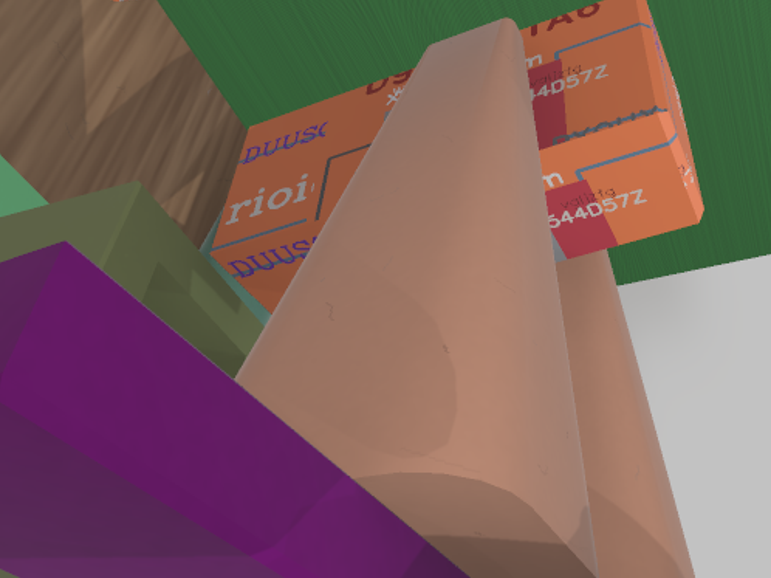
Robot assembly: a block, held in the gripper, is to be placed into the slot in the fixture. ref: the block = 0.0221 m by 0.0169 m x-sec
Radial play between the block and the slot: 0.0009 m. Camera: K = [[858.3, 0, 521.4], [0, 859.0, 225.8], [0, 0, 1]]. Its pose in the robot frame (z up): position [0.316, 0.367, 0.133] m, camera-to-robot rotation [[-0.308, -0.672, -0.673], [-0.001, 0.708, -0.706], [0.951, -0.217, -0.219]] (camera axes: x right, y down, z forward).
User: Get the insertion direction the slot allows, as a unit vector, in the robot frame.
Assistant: [0.00, 0.00, -1.00]
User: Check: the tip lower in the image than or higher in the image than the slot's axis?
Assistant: Higher
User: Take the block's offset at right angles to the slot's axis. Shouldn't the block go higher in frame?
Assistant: No
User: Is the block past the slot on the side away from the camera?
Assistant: Yes
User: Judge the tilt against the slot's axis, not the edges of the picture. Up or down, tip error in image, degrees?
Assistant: Down 3°
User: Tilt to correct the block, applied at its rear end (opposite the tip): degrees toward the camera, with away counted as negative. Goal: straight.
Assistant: -3°
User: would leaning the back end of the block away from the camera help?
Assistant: yes
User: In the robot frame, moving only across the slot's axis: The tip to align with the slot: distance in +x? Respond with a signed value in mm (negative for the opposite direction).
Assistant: 1
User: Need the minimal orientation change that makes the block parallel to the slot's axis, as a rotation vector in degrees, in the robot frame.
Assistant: [0, -4, 0]
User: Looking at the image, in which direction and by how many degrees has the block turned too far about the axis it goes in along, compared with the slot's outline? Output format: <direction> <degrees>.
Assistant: counterclockwise 2
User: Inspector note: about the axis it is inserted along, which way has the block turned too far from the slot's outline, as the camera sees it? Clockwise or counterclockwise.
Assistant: counterclockwise
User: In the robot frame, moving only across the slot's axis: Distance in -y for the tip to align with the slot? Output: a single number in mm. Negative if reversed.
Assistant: -25
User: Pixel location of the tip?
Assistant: (264, 231)
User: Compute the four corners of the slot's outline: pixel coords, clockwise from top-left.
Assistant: (158, 260), (245, 356), (194, 538), (80, 451)
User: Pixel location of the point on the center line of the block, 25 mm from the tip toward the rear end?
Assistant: (438, 176)
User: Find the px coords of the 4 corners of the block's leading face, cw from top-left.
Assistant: (246, 139), (308, 212), (283, 326), (210, 255)
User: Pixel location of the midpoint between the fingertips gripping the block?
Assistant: (509, 106)
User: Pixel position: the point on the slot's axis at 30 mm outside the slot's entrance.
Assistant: (431, 345)
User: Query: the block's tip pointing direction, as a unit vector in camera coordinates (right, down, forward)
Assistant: [-0.92, 0.27, 0.27]
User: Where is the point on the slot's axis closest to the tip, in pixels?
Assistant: (210, 389)
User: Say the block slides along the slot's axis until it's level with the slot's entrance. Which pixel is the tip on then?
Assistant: (235, 238)
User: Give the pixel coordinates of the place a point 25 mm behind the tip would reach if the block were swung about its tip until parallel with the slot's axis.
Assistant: (444, 187)
